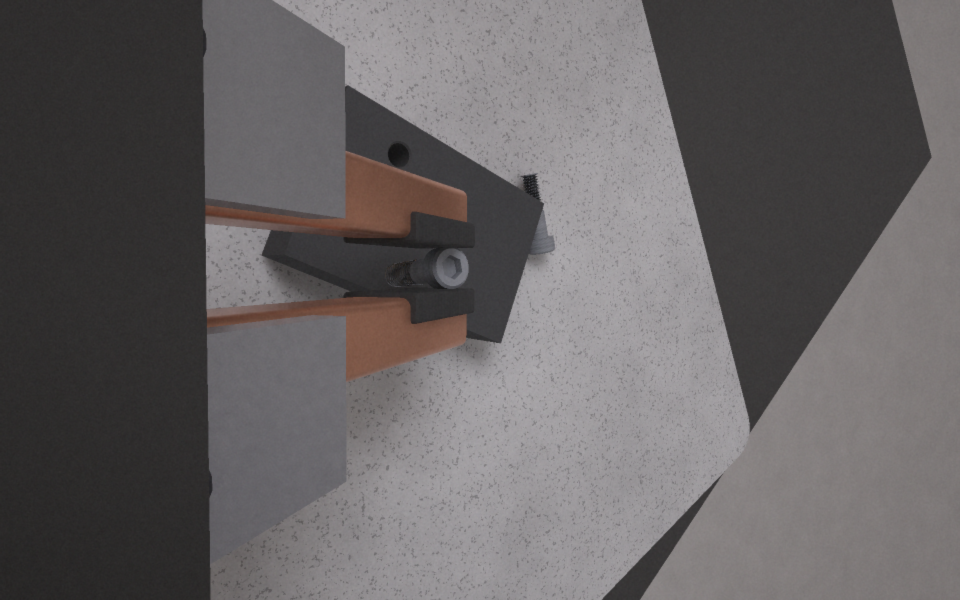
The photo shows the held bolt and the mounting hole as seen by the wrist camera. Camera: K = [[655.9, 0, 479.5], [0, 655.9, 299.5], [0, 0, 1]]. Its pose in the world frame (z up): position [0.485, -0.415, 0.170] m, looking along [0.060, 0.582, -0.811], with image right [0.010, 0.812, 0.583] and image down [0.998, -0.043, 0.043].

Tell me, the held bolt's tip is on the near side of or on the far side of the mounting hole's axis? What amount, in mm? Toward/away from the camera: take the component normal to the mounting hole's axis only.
11.4 mm to the near side
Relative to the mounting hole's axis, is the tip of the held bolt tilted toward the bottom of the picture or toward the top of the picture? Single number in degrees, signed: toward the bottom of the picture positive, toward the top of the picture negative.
5
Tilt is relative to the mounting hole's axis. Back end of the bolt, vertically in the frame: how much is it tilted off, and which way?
5°, up
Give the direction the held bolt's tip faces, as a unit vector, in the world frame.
[0.08, 0.00, -1.00]
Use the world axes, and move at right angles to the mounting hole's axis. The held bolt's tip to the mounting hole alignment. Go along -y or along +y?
+y
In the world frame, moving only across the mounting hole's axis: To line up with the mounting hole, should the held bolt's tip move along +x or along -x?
-x
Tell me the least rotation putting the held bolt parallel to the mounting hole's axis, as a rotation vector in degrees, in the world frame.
[0, 5, 0]
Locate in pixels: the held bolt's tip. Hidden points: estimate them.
(395, 275)
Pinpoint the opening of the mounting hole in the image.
(399, 155)
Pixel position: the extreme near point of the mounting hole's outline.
(389, 155)
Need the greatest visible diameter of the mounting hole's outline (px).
25
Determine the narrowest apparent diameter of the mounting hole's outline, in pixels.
21
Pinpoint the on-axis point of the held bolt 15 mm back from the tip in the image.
(426, 270)
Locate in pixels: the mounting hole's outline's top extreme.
(397, 142)
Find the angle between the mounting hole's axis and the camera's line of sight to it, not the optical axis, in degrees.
30
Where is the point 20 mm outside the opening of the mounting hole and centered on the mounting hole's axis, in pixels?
(440, 143)
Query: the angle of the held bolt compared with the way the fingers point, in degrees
54
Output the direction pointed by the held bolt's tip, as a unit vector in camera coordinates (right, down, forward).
[-0.58, 0.04, 0.82]
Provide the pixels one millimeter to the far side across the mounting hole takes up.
3.4
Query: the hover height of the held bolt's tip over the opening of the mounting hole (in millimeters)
9.1
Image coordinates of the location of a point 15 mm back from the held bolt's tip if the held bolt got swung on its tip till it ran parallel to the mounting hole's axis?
(426, 276)
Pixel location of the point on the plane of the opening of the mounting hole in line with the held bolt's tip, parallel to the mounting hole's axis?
(378, 274)
